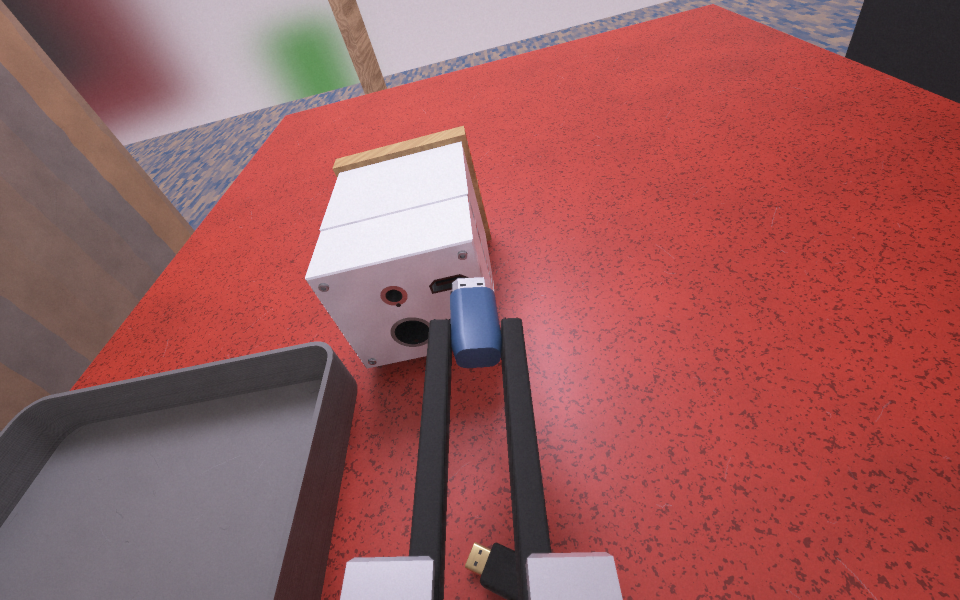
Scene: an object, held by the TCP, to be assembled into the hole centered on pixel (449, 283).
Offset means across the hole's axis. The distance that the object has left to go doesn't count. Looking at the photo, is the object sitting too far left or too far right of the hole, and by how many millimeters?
Too far right, 9 mm

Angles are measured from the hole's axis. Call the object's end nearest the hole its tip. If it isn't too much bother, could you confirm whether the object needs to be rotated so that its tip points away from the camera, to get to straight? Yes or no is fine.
No

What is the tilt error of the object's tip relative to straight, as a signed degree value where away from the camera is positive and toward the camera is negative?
+3°

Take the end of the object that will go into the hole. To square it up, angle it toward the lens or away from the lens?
Toward the lens

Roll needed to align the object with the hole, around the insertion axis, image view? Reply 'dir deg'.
ccw 12

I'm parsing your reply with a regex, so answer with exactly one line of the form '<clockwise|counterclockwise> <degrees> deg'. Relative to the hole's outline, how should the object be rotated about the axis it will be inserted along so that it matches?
counterclockwise 12 deg

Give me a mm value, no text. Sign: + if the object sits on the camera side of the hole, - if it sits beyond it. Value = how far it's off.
10

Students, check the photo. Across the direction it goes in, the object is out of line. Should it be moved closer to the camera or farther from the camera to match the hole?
Farther
